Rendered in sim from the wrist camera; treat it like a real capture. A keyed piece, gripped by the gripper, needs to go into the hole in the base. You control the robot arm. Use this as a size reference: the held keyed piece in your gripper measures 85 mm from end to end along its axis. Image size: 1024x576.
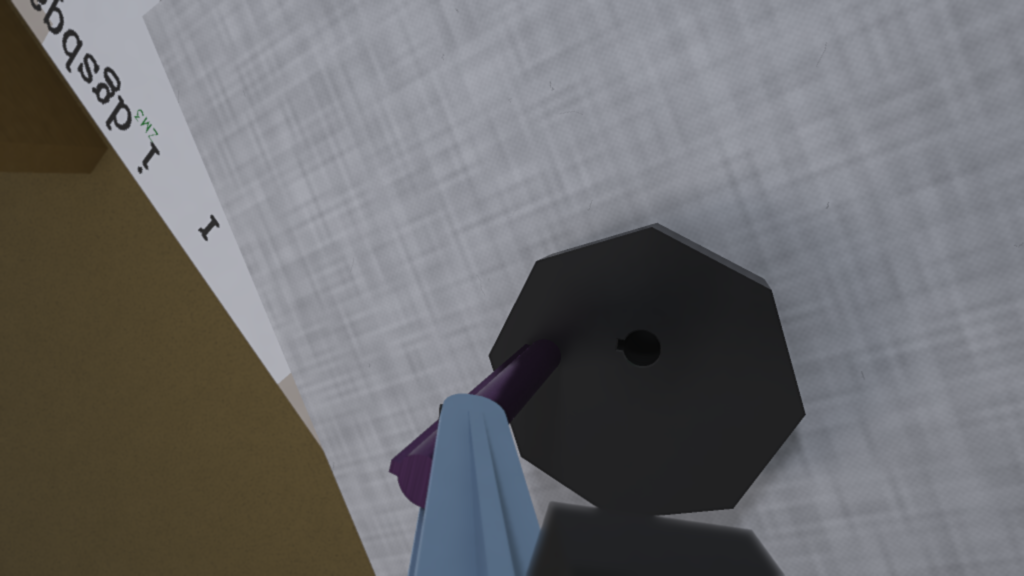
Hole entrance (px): (641, 348)
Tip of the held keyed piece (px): (544, 355)
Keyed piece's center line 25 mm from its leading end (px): (521, 379)
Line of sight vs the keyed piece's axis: 24°
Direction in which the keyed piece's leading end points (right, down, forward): [0.34, -0.18, 0.92]
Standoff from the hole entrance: 0.8 mm
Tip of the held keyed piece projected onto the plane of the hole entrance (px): (545, 354)
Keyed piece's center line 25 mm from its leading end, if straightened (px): (522, 379)
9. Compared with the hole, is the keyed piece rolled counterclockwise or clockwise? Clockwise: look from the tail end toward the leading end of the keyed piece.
Clockwise
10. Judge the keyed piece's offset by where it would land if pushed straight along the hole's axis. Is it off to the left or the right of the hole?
left
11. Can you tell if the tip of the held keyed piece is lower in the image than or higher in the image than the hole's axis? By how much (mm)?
5.4 mm lower
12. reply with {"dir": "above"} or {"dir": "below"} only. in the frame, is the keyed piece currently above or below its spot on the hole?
{"dir": "below"}
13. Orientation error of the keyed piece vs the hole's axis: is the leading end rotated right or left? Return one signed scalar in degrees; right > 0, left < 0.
1
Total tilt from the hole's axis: 1°
